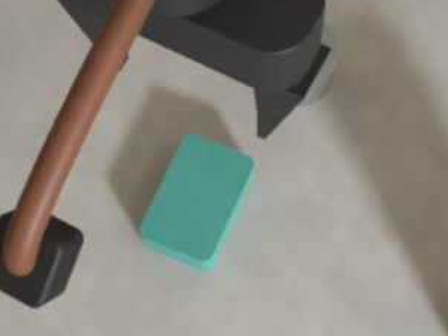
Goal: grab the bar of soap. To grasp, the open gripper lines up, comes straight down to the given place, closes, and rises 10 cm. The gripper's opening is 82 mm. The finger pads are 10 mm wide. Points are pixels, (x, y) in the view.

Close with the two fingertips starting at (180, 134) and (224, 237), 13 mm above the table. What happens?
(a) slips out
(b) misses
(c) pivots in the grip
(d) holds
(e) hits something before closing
e
